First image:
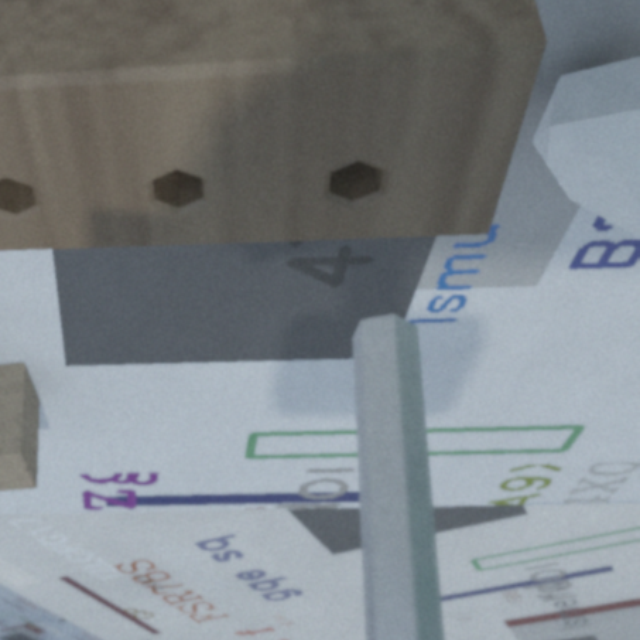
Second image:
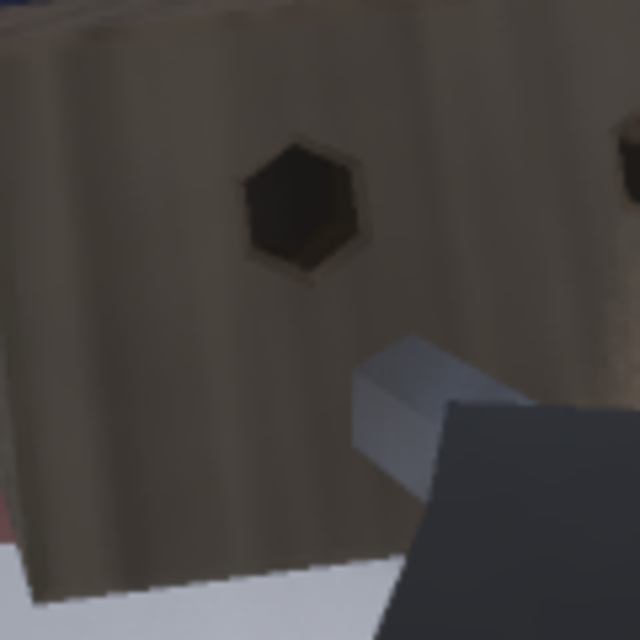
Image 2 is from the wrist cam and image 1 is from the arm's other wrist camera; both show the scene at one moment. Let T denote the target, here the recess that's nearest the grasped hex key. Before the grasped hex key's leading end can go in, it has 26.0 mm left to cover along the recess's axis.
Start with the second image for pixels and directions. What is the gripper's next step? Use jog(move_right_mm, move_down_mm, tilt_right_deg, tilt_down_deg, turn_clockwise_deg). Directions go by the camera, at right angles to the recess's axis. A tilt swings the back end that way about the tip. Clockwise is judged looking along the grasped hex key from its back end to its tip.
jog(-0.3, -5.8, -2, 2, -9)
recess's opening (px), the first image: (355, 185)
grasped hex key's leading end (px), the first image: (384, 328)
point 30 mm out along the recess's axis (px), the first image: (378, 390)
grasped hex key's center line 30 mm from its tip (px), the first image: (402, 609)
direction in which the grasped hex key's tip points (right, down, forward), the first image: [0.11, -0.84, 0.53]
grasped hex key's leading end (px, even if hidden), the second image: (410, 406)
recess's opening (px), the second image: (303, 209)
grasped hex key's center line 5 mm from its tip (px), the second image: (438, 425)
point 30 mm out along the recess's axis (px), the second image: (418, 292)
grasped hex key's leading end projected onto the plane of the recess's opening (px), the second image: (311, 314)
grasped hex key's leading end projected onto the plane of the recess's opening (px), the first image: (363, 151)
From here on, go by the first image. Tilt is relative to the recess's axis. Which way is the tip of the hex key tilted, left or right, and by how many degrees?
Right, 2.5 degrees
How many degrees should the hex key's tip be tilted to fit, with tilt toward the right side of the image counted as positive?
-2.5°
